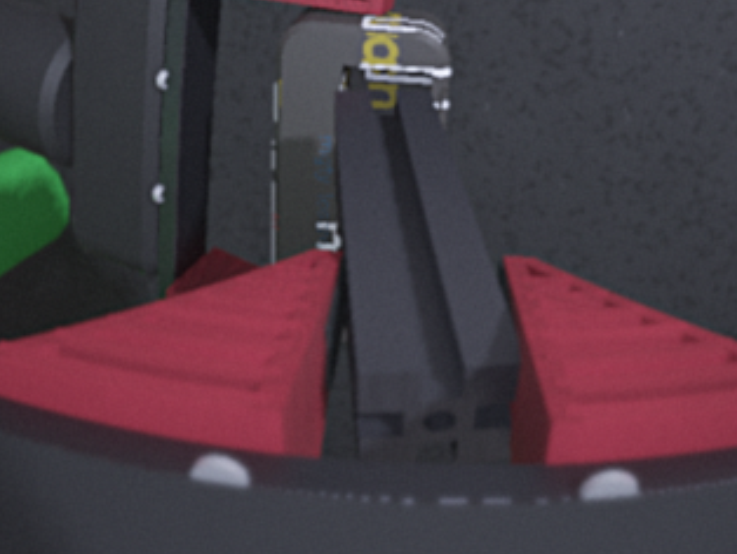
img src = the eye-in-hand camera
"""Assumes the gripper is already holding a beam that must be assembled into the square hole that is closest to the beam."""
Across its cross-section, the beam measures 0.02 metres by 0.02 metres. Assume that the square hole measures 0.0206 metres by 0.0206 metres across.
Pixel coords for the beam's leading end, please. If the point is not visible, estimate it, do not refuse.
(381, 132)

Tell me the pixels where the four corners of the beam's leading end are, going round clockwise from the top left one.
(334, 90), (430, 90), (426, 171), (334, 173)

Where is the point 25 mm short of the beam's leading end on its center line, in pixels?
(393, 196)

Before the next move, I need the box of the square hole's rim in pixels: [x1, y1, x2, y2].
[338, 64, 432, 155]

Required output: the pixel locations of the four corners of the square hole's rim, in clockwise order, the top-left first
(342, 64), (432, 71), (427, 155), (338, 148)

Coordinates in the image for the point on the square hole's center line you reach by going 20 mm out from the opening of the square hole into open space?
(378, 141)

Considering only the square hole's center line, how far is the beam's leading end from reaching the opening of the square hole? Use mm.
14.5 mm

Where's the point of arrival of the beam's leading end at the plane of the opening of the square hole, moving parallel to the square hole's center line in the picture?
(386, 111)

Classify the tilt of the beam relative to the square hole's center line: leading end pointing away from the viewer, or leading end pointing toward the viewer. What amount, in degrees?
6 deg toward

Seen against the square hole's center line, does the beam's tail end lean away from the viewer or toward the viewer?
Away

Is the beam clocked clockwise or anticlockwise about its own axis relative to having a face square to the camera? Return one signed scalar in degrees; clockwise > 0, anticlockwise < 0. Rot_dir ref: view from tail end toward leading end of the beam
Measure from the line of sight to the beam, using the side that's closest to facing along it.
10

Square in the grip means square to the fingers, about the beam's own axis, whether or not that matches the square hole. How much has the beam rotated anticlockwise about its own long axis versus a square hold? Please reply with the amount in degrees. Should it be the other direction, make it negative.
-1

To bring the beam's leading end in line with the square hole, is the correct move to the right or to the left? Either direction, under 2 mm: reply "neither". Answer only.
neither
